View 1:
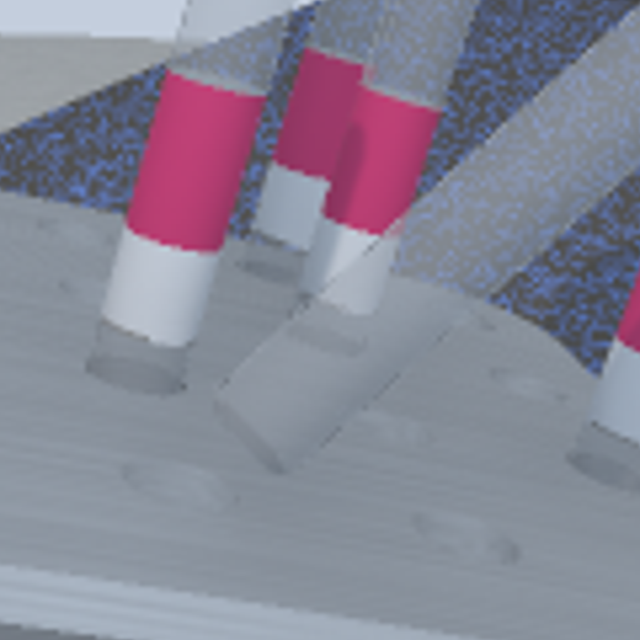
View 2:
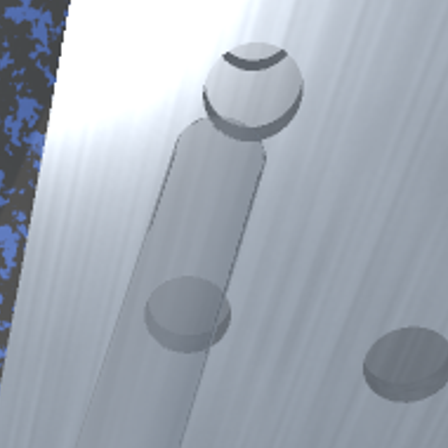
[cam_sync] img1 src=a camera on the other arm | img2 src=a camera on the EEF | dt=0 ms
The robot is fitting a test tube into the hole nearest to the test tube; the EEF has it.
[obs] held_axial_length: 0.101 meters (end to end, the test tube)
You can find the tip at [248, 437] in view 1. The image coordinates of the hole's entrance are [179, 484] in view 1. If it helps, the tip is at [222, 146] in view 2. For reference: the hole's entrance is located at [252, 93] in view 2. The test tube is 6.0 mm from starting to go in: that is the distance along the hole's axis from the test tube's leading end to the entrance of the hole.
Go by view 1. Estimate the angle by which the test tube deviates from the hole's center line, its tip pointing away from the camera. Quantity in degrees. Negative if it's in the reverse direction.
-4

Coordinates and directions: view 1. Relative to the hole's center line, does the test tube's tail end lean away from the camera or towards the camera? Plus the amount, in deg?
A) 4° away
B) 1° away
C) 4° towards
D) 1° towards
A

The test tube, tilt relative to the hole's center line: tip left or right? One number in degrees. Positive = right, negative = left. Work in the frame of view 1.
-30

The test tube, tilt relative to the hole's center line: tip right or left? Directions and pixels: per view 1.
Left

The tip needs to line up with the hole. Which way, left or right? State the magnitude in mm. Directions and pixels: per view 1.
4 mm left

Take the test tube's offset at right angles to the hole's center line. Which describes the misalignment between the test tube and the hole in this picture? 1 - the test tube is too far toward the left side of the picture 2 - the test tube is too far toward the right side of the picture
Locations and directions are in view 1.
2

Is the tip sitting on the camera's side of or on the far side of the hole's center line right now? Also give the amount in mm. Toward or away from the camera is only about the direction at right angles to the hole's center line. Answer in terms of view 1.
1 mm to the camera's side
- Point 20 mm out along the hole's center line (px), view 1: [243, 262]
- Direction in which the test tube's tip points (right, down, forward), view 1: [-0.73, 0.62, 0.30]
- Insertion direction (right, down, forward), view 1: [-0.29, 0.84, 0.47]
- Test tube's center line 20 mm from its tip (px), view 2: [173, 302]
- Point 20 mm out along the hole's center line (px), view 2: [249, 162]
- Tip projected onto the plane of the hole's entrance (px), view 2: [224, 126]
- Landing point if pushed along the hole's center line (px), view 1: [229, 501]

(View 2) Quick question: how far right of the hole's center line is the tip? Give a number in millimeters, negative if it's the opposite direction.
-3

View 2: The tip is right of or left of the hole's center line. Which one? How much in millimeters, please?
3 mm left
